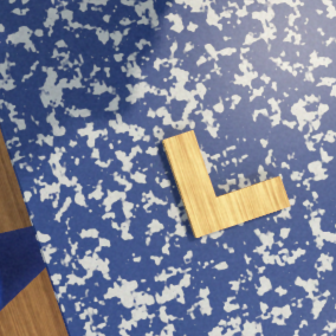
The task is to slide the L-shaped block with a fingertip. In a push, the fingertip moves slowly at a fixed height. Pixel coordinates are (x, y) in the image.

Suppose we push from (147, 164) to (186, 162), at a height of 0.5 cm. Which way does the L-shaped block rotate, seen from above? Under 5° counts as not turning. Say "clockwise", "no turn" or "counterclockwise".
clockwise
